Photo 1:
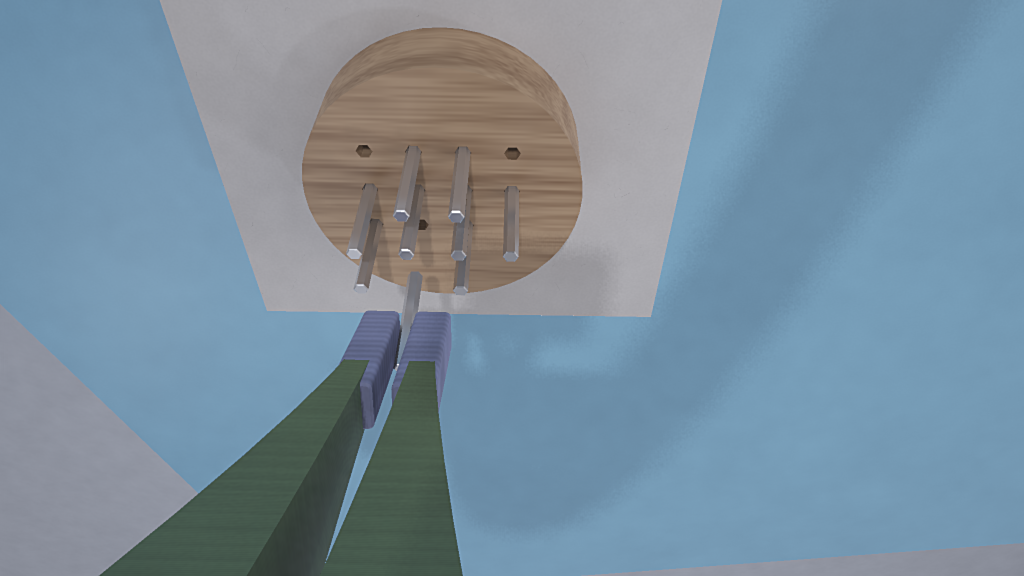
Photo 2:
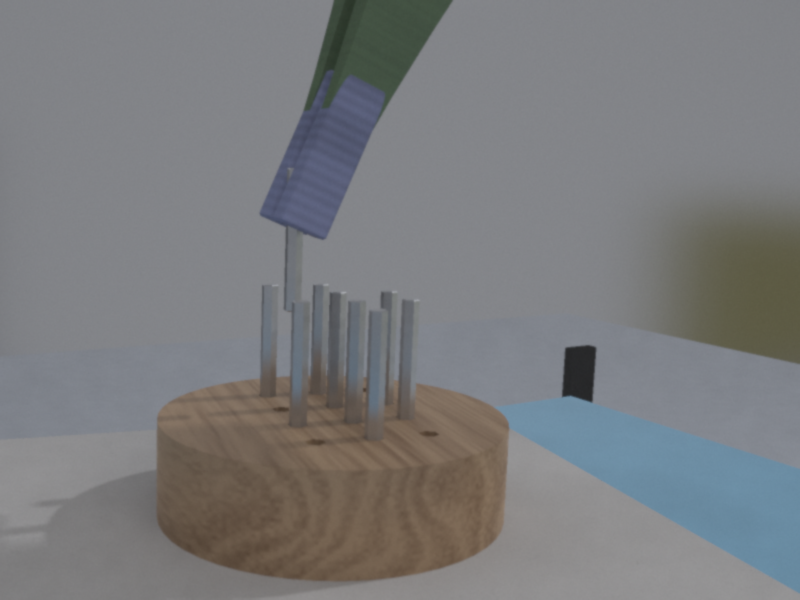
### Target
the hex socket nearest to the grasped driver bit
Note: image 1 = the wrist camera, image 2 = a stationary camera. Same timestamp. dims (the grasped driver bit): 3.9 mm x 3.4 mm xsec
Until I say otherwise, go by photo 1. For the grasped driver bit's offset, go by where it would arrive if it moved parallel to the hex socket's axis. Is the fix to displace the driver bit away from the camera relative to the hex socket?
Yes
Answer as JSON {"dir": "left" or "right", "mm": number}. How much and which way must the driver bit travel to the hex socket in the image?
{"dir": "left", "mm": 0.6}
